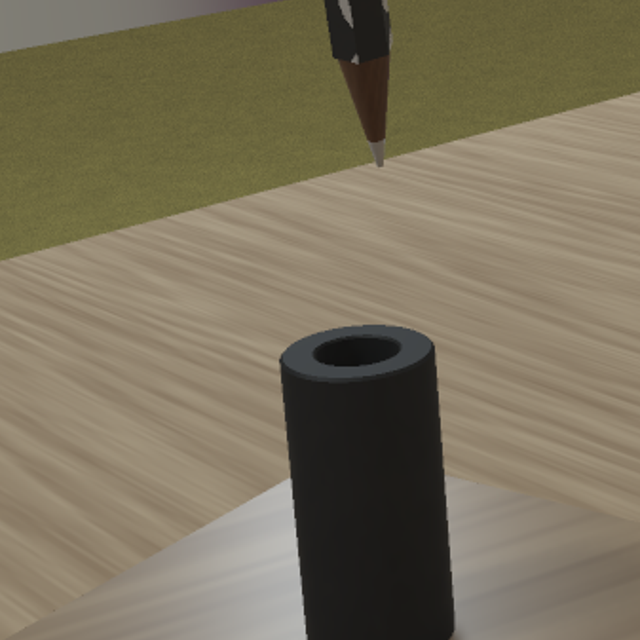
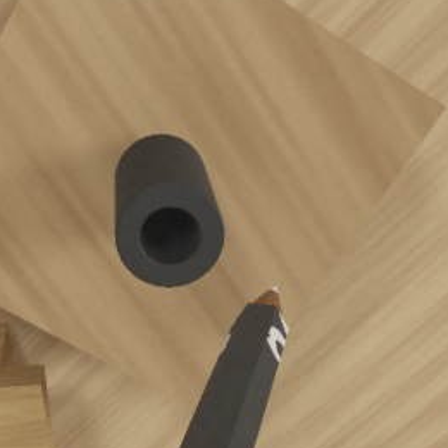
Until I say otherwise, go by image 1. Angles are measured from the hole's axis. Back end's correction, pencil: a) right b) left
a
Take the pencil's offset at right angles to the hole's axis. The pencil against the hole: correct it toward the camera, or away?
toward the camera
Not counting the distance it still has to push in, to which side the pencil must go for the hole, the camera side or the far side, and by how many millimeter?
To the camera side, 14 mm.
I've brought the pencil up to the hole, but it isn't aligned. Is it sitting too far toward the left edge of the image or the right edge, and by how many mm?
The right edge, 5 mm
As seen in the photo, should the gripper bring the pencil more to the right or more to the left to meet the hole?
It should bring it more to the left.
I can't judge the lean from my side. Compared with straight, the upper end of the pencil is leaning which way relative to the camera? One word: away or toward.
toward
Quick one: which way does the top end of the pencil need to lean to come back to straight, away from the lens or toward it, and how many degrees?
Away from the lens, 15°
